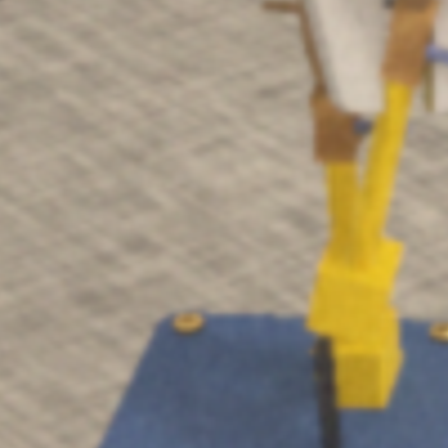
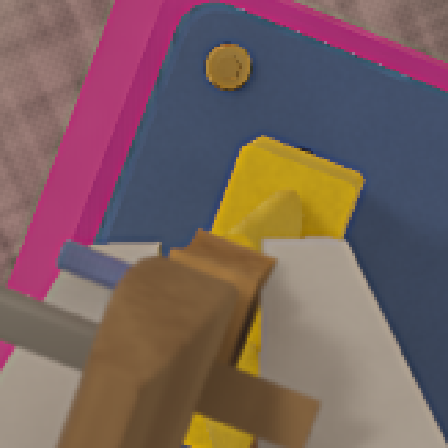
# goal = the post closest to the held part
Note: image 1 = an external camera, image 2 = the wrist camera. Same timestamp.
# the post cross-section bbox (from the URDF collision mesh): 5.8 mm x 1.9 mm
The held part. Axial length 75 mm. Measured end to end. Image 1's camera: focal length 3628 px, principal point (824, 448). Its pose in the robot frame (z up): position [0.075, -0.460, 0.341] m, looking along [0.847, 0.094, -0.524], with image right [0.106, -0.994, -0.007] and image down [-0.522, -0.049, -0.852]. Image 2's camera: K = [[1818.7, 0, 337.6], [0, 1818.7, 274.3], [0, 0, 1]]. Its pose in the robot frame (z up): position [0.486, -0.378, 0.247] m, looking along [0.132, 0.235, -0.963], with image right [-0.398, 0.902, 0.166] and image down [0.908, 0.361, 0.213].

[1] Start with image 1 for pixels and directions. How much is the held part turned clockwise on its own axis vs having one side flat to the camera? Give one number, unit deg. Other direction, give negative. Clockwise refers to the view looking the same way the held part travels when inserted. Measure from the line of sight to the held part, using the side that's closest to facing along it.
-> 3
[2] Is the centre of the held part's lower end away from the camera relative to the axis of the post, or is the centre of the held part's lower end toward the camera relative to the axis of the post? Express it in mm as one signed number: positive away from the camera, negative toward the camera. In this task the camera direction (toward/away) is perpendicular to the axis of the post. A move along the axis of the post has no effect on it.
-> 2
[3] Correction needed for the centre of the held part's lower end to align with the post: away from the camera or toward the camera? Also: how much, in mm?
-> 2 mm toward
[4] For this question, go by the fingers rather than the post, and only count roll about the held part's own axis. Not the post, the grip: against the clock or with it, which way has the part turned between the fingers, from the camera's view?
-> with
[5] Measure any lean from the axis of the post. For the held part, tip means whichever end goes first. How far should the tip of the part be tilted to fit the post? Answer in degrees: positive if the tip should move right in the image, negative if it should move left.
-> +15°
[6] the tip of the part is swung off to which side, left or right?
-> left
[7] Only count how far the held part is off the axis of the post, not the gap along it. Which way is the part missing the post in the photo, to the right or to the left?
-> It's missing it to the right.
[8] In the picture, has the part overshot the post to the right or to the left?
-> It has overshot to the right.
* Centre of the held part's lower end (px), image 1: (348, 315)
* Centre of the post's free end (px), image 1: (322, 343)
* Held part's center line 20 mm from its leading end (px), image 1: (375, 190)
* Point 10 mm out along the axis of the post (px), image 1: (316, 280)
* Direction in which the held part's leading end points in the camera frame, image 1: [-0.25, 0.83, 0.49]
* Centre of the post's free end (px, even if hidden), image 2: (324, 209)
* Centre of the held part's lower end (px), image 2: (284, 228)
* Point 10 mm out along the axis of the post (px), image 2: (343, 230)
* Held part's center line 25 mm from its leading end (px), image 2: (245, 271)
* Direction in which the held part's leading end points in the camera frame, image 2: [0.09, -0.15, 0.98]
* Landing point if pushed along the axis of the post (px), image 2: (279, 221)
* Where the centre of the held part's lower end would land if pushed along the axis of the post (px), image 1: (349, 335)
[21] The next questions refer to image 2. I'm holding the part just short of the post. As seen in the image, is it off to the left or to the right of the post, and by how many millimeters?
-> To the left, 4 mm
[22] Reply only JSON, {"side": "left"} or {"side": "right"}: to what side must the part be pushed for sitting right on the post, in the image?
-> {"side": "right"}
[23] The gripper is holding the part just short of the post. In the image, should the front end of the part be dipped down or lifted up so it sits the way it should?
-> up
